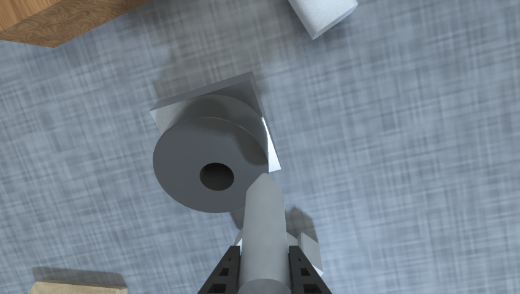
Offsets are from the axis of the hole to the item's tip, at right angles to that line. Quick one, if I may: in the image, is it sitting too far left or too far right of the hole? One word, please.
right
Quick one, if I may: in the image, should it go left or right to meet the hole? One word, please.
left
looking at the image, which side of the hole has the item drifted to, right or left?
right
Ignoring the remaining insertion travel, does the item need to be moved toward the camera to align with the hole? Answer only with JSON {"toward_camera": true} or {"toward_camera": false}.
{"toward_camera": false}
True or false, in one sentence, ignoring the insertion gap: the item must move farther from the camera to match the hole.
True, it must move farther from the camera.
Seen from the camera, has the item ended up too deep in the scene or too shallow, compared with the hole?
Too shallow
